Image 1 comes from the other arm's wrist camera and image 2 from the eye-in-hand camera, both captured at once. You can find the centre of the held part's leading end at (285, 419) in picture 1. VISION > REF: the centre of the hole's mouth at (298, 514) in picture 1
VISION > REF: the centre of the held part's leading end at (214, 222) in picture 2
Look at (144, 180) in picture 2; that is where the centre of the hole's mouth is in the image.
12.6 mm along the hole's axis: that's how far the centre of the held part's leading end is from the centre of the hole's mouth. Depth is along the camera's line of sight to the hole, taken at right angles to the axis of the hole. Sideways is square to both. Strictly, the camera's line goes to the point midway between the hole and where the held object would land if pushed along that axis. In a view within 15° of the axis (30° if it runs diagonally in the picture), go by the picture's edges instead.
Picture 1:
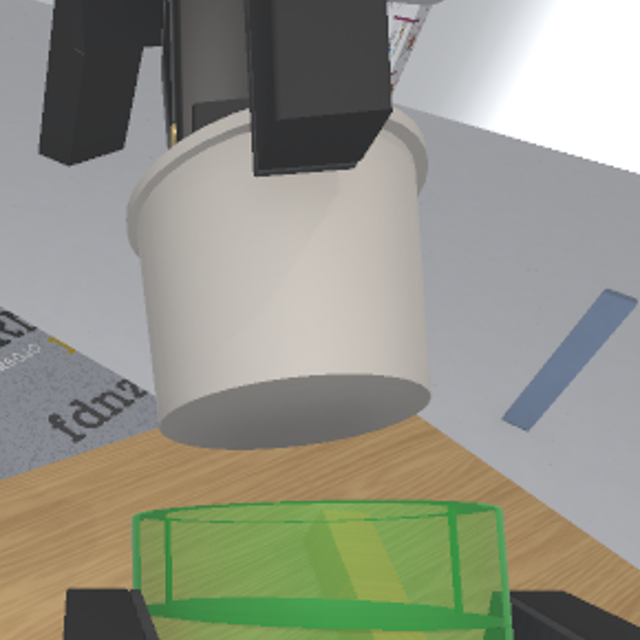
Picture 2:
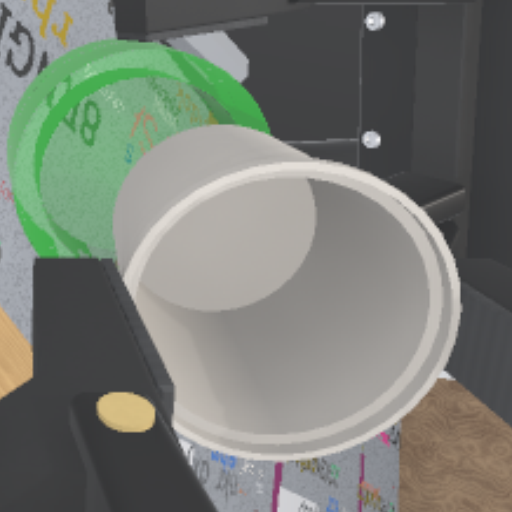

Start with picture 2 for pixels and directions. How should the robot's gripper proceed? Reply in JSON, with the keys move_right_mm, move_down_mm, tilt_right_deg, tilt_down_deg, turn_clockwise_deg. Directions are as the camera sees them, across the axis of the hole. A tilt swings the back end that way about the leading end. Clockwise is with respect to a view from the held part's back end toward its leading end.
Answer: {"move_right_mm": -9.1, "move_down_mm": -3.7, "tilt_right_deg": 5, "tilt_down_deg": -1, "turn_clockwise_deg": 0}
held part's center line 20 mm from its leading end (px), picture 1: (273, 286)
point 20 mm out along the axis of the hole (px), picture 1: (292, 383)
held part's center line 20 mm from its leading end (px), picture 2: (250, 272)
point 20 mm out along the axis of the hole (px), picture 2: (175, 216)
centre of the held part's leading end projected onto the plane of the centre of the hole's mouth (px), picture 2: (191, 199)
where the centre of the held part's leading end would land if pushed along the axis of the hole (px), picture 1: (289, 509)
